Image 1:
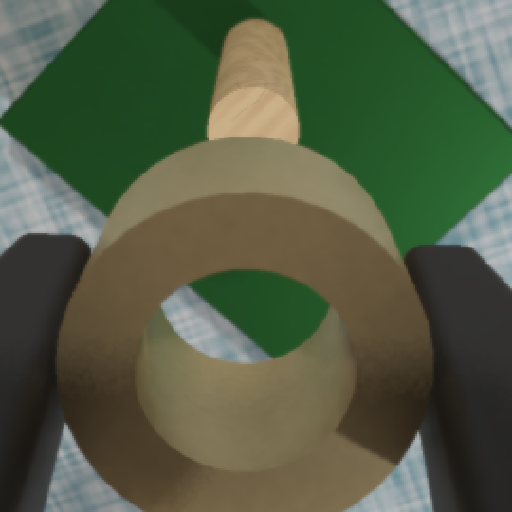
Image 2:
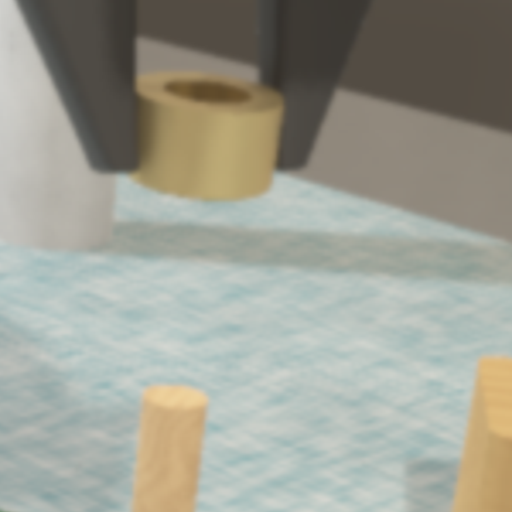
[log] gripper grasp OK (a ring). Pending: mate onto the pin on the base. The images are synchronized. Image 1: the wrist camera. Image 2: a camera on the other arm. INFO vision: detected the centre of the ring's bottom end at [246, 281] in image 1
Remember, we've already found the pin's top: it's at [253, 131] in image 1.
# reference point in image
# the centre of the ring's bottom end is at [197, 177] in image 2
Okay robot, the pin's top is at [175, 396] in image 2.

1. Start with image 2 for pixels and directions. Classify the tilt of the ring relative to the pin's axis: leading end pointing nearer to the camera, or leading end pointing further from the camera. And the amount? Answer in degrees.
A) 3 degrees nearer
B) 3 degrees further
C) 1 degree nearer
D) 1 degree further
B
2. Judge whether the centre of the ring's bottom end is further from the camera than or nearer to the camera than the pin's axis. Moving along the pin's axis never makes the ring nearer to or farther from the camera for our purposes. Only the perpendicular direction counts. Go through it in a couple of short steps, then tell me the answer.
Image 2: leading end at [197, 177], pin at [175, 396]
Image 1: leading end at [246, 281], pin at [253, 131]
Let g be the gap along the axis, d the offset away from image 2's camera, and s the offset to the right in image 2
s ≈ -0.2 mm
In image 2 it looks 37.4 mm out along the axis: 0.94 g + 0.34 d = 37.4
In image 1 it looks 12.7 mm out along the axis: 0.3 g + 0.85 d - 0.43 s = 12.7
Solving: g = 39.5 mm, d = 0.9 mm
Answer: Further
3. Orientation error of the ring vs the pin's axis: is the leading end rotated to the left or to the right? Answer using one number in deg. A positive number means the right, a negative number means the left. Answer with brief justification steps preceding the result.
Leading end at [197, 177]
10 mm back along its center line: [204, 120]
If it were straight, that would be at [203, 119]
The difference has a component of 0.9 px to the right
At about 5.93 px/mm, that's 0.9 / 5.93 = 0.2 mm
Its tail end leans asin(0.2 / 10) = 1° that way, so its leading end points to the left
Answer: -1
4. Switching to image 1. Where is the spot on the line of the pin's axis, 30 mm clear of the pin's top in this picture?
[251, 226]
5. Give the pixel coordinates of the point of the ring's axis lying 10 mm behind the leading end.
[245, 338]
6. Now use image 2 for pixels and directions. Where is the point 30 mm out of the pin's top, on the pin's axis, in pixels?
[192, 232]
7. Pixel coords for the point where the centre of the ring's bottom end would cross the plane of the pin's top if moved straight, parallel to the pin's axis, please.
[174, 394]
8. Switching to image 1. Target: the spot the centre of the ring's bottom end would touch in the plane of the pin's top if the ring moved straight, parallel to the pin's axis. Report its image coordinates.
[250, 138]
